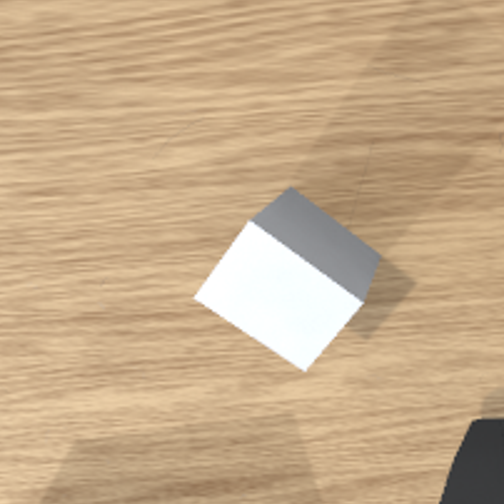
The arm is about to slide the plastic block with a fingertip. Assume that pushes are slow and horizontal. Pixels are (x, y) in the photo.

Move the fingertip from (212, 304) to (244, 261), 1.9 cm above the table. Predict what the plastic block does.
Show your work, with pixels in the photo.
In the photo, it goes mostly up.
The center of mass is at (297, 274). Projected to the push's height, it's at (301, 269).
The push's line passes left of the center of mass.
Pushing up, left of the center of mass, turns it clockwise.
Answer: It slides, and turns clockwise by about 30° (seen from above).
